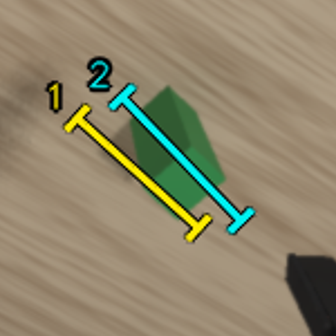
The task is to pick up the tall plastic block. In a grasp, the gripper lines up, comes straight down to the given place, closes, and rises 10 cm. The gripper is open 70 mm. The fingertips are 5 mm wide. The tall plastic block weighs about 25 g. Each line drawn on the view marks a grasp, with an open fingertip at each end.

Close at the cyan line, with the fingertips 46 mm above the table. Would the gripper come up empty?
No
